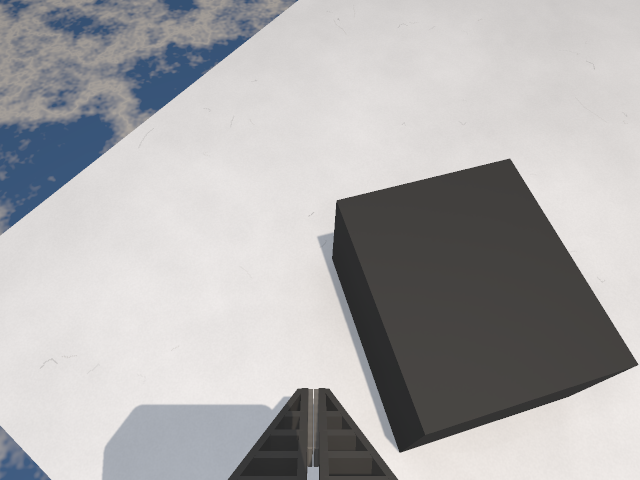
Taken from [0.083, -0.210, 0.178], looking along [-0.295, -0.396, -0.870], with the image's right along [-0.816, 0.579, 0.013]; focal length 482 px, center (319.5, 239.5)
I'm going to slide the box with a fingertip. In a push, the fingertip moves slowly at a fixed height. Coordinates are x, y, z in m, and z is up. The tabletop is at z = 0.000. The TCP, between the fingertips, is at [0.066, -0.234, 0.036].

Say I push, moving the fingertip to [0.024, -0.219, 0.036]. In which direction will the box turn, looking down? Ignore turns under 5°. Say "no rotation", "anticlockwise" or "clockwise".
anticlockwise
